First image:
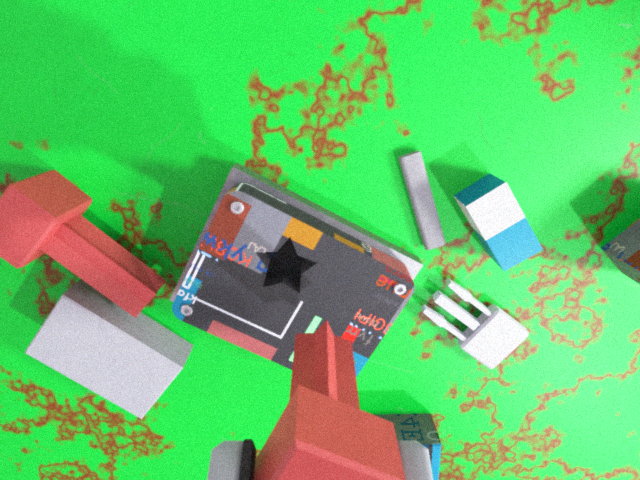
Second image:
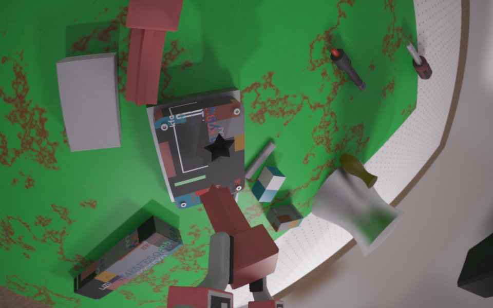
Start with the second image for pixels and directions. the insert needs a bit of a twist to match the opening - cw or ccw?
cw

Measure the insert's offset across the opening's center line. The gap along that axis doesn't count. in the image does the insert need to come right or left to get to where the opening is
right

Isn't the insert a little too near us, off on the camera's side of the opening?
No

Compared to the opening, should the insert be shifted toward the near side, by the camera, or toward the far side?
Toward the near side, 16.4 mm.

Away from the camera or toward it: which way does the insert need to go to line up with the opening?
toward
